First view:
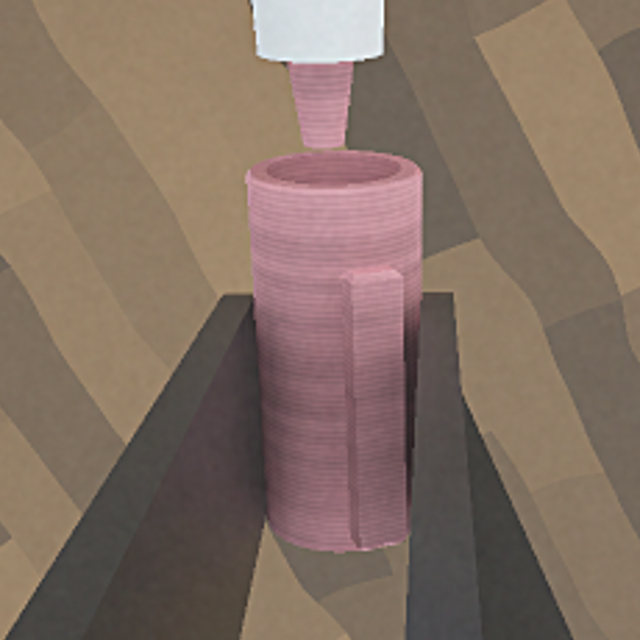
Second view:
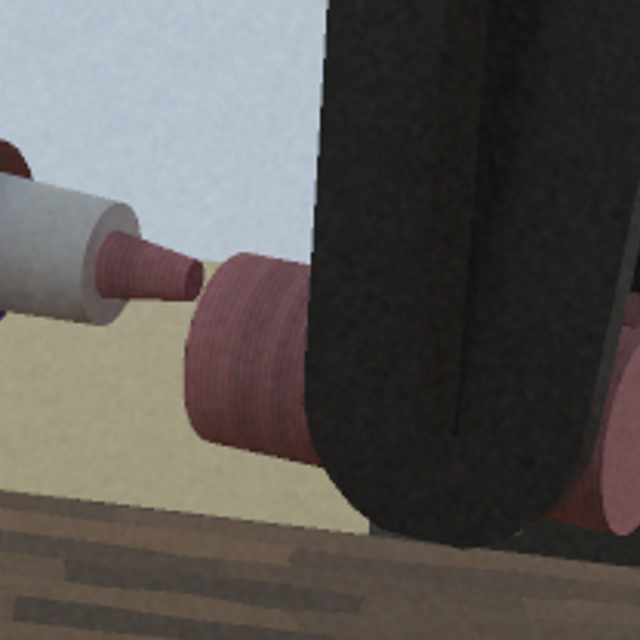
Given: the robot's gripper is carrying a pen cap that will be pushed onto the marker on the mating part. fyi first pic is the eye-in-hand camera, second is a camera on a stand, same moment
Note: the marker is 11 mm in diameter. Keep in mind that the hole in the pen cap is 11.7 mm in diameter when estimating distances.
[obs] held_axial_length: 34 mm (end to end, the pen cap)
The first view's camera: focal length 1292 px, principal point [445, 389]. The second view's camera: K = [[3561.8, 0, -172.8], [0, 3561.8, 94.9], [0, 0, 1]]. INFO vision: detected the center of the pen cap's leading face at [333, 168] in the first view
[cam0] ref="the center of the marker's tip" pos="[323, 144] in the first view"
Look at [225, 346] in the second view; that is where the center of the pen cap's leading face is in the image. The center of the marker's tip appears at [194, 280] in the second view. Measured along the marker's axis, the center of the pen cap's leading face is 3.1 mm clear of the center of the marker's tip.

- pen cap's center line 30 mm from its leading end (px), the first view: [344, 479]
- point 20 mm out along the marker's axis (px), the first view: [332, 370]
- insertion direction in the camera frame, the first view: [0.00, -0.92, -0.39]
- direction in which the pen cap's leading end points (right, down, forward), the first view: [0.00, -0.92, -0.39]
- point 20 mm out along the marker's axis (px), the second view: [432, 328]
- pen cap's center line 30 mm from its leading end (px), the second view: [593, 424]
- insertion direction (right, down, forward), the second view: [-0.84, -0.15, 0.52]
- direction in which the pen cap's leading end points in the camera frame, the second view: [-0.84, -0.15, 0.52]
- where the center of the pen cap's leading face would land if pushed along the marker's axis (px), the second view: [189, 339]
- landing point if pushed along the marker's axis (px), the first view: [332, 132]

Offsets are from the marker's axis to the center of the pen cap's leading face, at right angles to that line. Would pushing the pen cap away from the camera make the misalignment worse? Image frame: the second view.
Yes

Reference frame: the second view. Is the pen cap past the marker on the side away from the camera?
Yes

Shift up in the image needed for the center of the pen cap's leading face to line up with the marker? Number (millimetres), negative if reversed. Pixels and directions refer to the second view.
4.5

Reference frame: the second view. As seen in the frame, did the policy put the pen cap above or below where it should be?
Below

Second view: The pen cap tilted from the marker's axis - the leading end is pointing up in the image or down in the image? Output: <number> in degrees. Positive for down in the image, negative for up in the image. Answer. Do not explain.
0
